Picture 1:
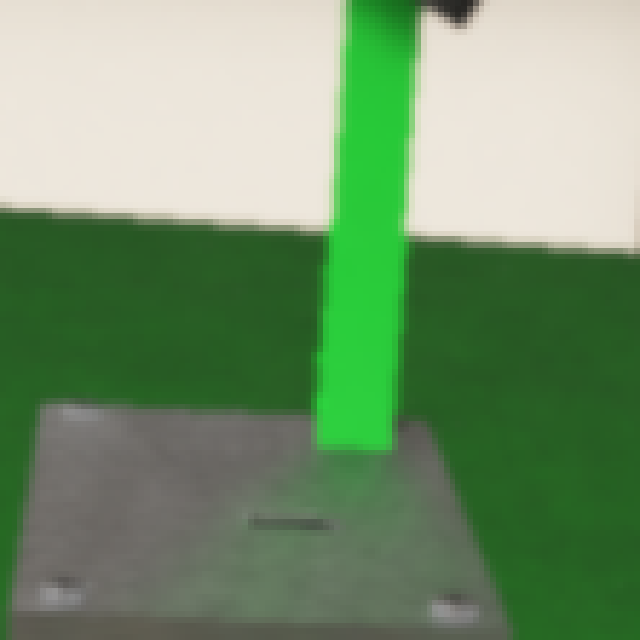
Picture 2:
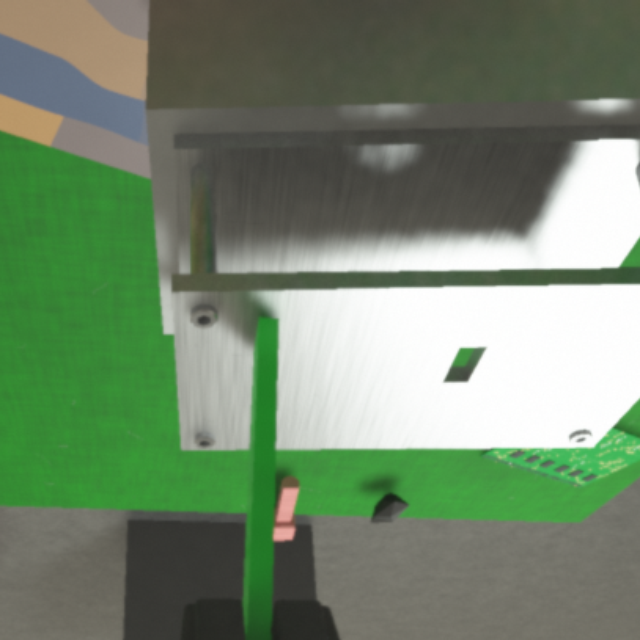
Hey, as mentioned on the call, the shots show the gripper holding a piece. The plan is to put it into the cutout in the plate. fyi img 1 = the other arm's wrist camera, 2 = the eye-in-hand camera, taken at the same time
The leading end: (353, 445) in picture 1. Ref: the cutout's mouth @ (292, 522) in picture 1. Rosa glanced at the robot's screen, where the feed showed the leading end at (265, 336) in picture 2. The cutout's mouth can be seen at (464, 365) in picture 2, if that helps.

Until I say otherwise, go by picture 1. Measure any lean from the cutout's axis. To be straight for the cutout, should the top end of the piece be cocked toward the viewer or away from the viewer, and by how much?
Toward the viewer, 4°

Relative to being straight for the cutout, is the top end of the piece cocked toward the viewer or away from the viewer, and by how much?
Away from the viewer, 4°

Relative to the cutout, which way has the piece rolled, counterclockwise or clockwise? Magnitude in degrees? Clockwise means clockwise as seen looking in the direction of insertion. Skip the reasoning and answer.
clockwise, 3 degrees

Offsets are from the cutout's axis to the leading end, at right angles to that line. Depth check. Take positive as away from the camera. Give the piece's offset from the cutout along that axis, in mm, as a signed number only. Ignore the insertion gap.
+40

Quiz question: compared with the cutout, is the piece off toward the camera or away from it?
Away from it

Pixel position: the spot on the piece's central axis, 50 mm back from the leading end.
(379, 58)

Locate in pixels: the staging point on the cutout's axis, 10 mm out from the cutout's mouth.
(297, 440)

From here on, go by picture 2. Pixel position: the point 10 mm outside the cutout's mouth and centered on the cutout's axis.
(470, 409)

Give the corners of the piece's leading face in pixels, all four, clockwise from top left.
(259, 317), (279, 318), (272, 353), (253, 352)

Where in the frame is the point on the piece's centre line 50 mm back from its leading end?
(257, 590)

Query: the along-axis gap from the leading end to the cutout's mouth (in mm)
0 mm

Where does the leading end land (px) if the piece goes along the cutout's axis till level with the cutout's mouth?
(265, 334)

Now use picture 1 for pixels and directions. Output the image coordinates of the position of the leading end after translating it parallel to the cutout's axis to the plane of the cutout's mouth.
(352, 447)

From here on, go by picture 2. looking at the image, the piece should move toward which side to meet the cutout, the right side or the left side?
the right side

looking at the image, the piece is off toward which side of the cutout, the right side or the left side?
the left side

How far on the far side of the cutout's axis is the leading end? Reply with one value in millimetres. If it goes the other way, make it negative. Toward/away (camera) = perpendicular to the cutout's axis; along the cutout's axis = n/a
-20

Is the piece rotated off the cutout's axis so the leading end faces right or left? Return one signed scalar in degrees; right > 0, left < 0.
+3

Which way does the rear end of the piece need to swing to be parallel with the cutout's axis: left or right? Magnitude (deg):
right, 3 degrees
